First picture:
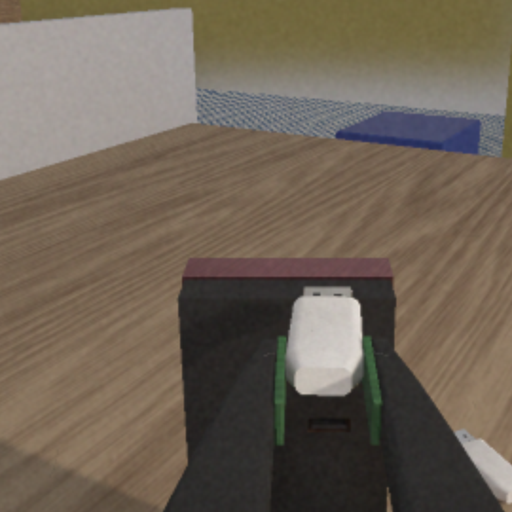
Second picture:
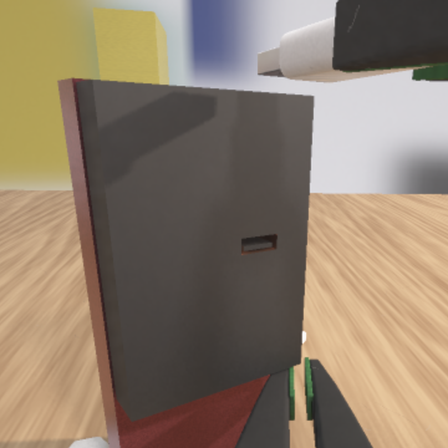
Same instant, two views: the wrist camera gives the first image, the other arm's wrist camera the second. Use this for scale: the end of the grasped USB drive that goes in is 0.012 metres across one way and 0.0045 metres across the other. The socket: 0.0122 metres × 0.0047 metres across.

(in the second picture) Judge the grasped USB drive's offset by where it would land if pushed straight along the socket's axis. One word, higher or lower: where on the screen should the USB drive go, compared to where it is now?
lower
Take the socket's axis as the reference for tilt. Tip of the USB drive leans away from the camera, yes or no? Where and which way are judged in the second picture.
Yes
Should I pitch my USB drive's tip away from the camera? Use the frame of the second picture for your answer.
No.
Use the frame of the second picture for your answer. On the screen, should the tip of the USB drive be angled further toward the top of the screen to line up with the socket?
Yes
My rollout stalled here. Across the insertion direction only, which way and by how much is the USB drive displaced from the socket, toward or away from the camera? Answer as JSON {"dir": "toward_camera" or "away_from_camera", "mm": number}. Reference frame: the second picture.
{"dir": "toward_camera", "mm": 8}
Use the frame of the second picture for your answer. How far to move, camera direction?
8 mm away from the camera.
